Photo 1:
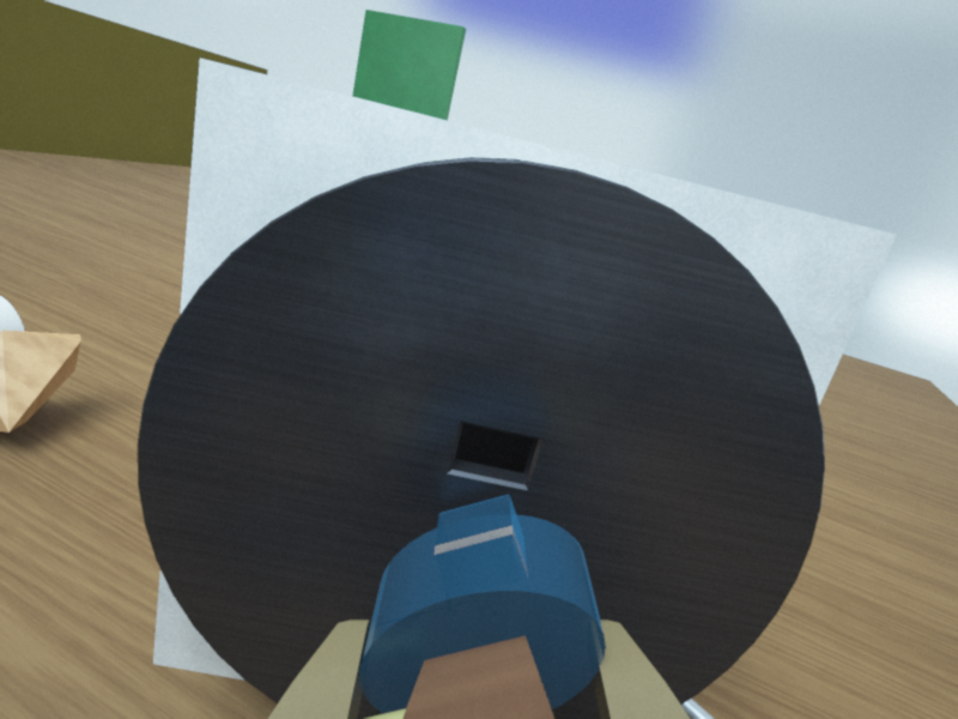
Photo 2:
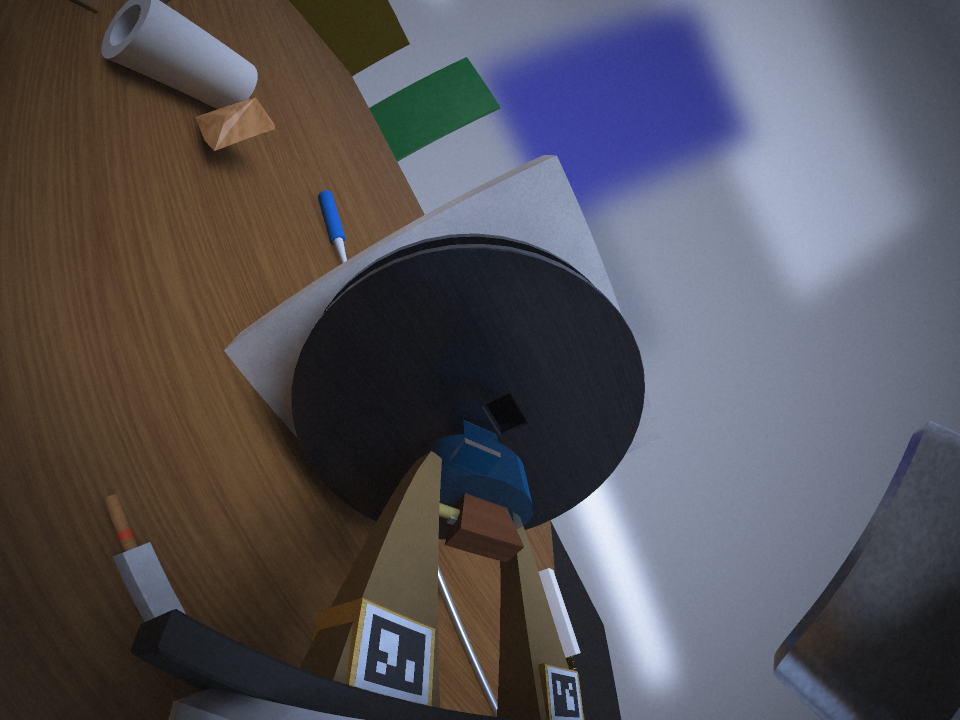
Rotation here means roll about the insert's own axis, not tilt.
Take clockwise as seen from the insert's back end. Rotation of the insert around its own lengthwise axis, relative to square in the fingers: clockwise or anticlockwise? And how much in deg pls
18° anticlockwise
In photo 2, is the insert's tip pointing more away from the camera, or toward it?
Away
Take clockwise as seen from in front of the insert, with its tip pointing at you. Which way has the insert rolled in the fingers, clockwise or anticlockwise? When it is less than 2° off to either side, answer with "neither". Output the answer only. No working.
Clockwise
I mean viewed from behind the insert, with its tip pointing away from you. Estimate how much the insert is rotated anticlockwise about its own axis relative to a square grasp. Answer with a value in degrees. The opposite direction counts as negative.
+18
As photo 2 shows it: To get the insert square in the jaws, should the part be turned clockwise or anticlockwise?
Clockwise
